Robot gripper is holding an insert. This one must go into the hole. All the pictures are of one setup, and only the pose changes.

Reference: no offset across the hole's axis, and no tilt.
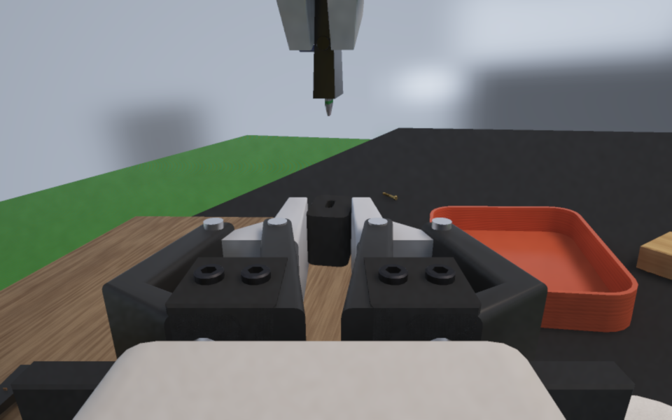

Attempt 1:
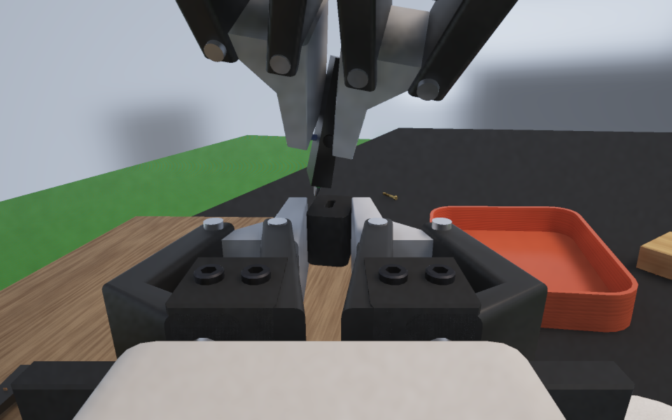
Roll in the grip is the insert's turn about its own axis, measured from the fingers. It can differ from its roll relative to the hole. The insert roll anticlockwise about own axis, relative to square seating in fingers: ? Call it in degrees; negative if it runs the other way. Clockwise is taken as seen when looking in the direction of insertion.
+17
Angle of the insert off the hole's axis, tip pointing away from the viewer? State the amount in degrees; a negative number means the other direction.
+2
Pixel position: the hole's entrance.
[330, 203]
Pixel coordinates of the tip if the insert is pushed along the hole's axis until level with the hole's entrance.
[315, 201]
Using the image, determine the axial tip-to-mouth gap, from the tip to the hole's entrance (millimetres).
2.3 mm

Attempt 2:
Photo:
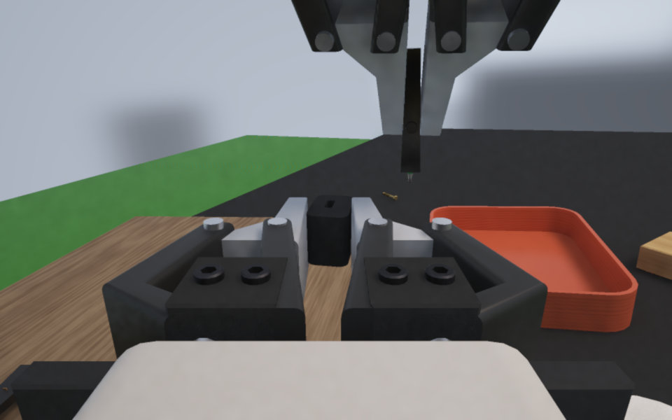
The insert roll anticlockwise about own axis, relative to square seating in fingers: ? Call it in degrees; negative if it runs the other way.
0
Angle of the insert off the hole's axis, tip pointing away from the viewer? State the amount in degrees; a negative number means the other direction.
+1
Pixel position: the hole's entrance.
[330, 203]
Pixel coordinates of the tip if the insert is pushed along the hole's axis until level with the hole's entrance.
[409, 192]
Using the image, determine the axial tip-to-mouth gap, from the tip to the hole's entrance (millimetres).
4.0 mm

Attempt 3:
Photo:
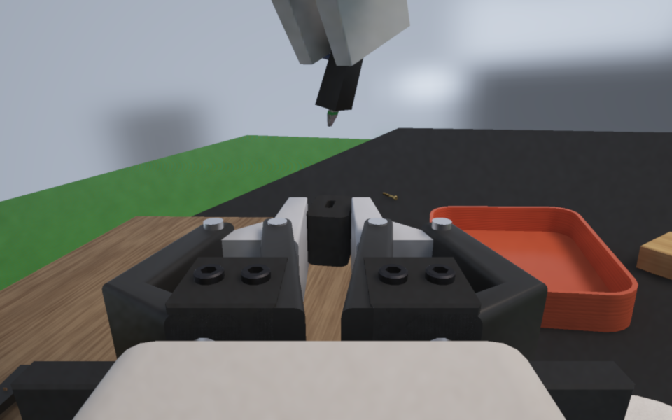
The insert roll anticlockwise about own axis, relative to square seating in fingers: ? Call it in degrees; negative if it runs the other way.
+30
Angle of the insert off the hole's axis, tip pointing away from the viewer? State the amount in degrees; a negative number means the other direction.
0
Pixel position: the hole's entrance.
[330, 203]
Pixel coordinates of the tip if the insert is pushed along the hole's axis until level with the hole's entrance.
[330, 205]
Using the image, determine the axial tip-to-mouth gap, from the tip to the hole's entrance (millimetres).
24.2 mm
